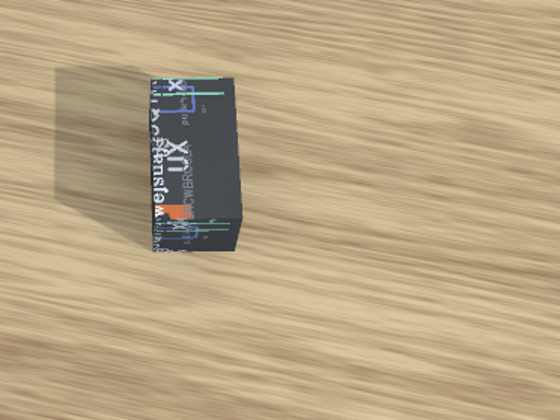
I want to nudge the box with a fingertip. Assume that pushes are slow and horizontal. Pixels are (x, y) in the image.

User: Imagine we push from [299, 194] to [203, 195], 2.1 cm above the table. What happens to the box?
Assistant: It slides, and turns clockwise by about 40° (seen from above).
